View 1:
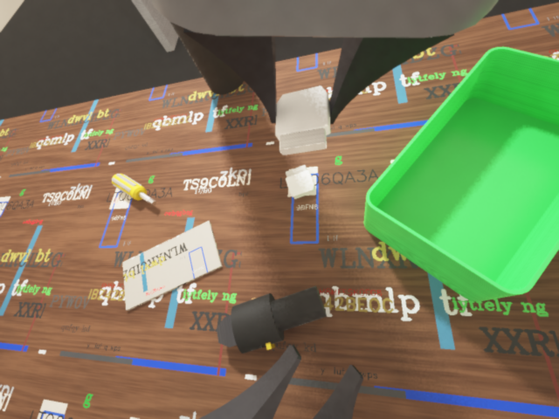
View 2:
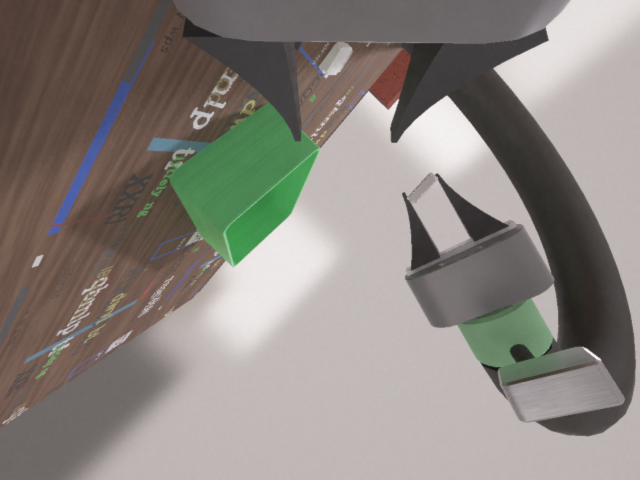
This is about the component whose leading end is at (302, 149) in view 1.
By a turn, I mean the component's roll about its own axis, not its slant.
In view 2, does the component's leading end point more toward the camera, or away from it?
Toward
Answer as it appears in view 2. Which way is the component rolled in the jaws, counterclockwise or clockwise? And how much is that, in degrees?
Counterclockwise, 19.4°
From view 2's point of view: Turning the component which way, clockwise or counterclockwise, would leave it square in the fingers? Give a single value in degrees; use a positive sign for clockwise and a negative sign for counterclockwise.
+19.4
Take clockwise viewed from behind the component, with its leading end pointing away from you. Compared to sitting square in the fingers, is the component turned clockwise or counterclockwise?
Clockwise
